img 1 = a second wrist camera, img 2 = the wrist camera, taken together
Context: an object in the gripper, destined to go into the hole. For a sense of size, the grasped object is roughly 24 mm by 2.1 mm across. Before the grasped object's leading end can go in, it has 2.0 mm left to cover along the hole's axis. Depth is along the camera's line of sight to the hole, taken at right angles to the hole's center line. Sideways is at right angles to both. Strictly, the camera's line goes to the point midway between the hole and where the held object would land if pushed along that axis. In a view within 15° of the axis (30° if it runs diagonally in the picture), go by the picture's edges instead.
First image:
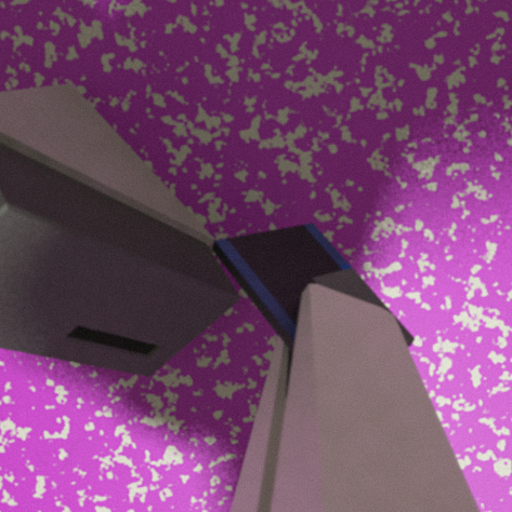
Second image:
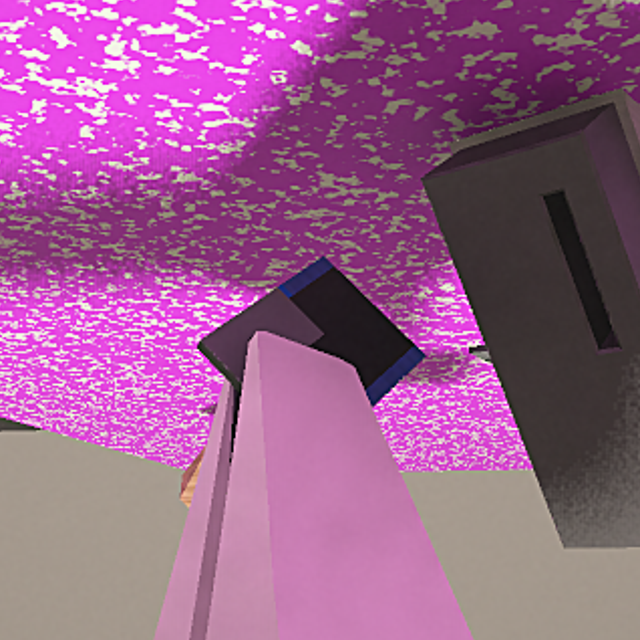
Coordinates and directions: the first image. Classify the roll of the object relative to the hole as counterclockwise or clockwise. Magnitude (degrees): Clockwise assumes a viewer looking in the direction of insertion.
Counterclockwise, 32°

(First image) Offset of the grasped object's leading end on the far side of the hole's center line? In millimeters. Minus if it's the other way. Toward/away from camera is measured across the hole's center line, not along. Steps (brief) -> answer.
The first image: leading end at (264, 234), hole at (115, 343)
The second image: leading end at (372, 307), hole at (580, 273)
Let g be the gap along the axis, d the offset away from the first image's camera, and s the offset to the right in the first image
s ≈ 34.0 mm
In the first image it looks -5.1 mm out along the axis: 0.88 g + 0.47 d - 0.06 s = -5.1
In the second image it looks 24.7 mm out along the axis: 0.48 g - 0.75 d + 0.46 s = 24.7
Solving: g = 2.2 mm, d = -10.7 mm
=> -10.7

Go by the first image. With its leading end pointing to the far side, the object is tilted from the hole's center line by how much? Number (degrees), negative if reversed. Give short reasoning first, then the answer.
If it were straight, the object would be seen about 61° from end-on
It's seen about 59° from end-on
Its tail end leans 61 - 59 = 2° to the near side, so its leading end points to the far side
=> +2
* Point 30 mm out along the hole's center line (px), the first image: (185, 477)
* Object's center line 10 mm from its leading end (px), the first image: (294, 270)
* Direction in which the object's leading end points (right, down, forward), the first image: [-0.59, -0.65, 0.48]
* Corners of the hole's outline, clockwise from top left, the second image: (541, 197), (561, 192), (618, 348), (597, 351)
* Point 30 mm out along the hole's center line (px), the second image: (507, 367)
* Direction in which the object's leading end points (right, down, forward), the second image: [0.59, -0.38, 0.71]
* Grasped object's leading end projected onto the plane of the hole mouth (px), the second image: (377, 303)
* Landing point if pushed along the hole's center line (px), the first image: (258, 226)

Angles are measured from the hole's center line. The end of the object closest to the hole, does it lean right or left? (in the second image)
It leans right.

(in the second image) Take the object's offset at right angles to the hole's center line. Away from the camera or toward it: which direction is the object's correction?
Toward the camera.

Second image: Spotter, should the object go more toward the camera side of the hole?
Yes
